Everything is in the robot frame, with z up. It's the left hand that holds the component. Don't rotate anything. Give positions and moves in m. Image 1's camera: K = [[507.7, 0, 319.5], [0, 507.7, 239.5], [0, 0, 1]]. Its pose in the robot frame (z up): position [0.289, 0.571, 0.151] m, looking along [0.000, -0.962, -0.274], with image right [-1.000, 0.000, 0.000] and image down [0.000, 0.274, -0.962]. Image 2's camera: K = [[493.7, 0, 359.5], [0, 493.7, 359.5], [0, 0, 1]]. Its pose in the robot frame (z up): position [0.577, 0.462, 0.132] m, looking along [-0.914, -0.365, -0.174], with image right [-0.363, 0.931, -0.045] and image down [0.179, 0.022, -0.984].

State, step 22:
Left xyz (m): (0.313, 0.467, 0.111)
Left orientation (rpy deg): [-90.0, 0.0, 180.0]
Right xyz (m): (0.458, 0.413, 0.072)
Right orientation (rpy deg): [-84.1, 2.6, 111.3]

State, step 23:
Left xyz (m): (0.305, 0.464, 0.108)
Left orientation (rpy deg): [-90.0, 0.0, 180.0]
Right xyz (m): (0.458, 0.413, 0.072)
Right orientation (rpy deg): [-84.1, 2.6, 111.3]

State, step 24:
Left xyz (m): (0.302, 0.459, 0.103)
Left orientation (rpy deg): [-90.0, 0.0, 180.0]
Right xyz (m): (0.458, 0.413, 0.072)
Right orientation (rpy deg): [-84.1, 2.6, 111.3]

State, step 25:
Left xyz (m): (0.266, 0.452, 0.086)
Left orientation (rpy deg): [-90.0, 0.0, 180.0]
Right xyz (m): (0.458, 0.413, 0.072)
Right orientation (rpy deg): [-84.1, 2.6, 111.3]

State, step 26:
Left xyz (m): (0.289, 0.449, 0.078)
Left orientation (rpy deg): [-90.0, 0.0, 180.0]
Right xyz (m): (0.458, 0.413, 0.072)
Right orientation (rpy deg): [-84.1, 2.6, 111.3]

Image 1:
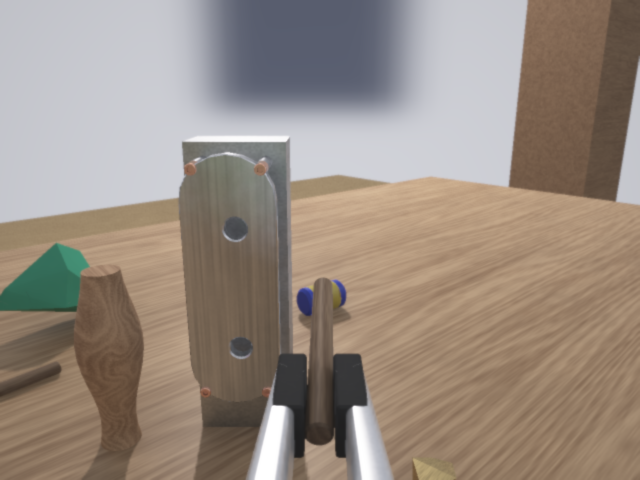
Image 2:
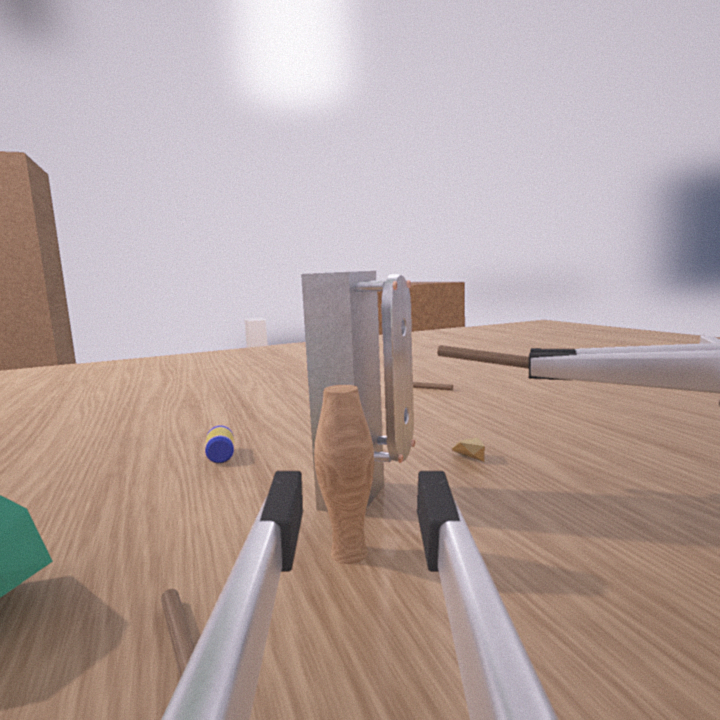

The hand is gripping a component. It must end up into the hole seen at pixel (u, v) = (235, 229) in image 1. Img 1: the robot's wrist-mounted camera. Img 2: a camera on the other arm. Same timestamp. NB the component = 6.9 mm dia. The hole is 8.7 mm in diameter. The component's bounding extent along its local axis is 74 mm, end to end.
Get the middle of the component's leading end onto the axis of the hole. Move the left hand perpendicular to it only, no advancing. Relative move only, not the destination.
(0.033, 0.000, 0.018)
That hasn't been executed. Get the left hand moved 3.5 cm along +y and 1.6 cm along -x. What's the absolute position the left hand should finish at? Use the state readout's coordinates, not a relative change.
(0.273, 0.484, 0.078)
